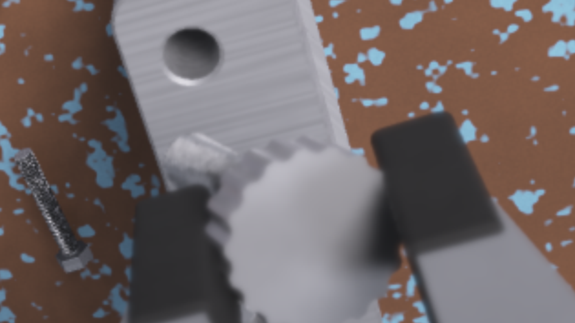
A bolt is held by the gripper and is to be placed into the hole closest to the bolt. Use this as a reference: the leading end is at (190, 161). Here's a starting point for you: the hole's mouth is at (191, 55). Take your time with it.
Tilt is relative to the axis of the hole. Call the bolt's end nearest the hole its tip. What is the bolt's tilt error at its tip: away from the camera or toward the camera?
The tip is off by 17° away from the camera.

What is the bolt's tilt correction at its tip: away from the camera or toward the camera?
The tip needs 17° toward the camera.
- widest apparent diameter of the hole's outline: 58 px
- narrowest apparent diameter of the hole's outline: 52 px
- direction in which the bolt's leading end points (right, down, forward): [-0.17, -0.14, 0.98]
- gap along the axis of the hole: 34.6 mm
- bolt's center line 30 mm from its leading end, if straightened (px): (190, 294)
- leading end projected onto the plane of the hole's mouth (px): (191, 56)
